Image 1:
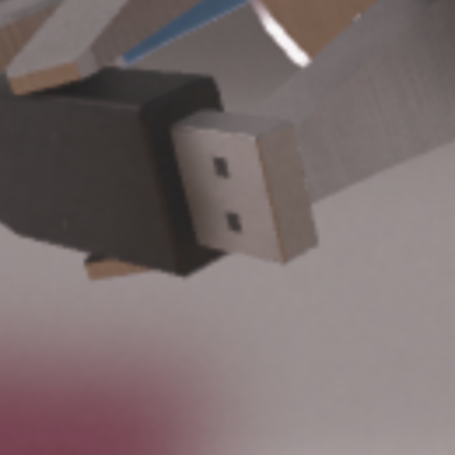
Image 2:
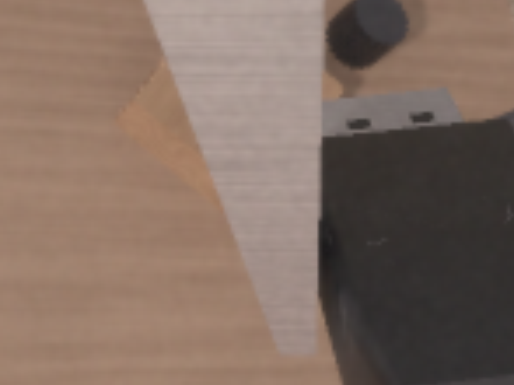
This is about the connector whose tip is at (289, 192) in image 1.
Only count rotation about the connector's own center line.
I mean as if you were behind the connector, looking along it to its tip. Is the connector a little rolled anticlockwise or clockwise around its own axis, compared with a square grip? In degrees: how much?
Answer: 3° anticlockwise
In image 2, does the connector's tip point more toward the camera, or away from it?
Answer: Away
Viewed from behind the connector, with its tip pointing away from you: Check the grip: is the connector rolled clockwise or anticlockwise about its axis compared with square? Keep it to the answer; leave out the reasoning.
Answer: Anticlockwise
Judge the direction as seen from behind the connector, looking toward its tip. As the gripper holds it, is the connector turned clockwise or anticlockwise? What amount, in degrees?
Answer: 3° anticlockwise
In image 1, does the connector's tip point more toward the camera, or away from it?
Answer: Toward
